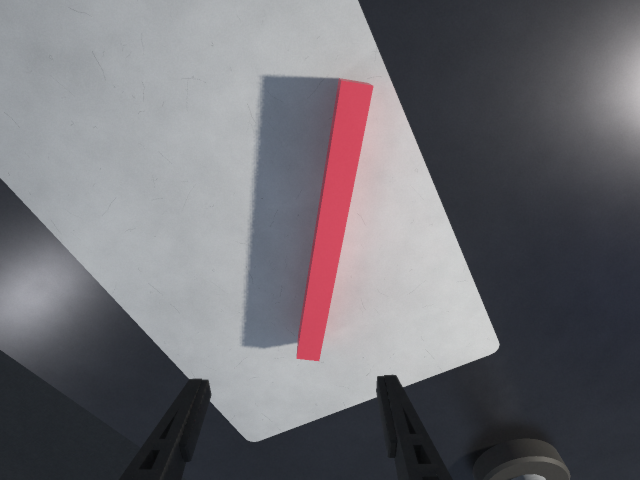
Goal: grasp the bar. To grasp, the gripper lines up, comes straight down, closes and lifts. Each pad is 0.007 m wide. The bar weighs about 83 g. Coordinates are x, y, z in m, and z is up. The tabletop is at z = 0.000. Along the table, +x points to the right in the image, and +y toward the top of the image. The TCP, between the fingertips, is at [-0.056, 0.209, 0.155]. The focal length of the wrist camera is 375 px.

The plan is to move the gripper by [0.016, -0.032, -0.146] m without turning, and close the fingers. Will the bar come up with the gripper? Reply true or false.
true

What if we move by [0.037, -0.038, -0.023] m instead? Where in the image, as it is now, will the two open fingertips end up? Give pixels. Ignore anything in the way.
[319, 407] and [447, 404]

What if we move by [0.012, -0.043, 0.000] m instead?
[255, 465] and [400, 463]

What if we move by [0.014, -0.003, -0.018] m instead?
[260, 353] and [405, 350]

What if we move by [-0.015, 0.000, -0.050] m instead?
[206, 300] and [328, 297]

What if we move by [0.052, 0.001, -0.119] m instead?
[343, 234] and [432, 232]

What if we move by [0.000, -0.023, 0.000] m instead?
[218, 432] and [372, 429]

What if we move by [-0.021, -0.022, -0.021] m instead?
[180, 385] and [315, 382]

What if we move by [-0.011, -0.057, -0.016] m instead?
[212, 451] and [338, 448]
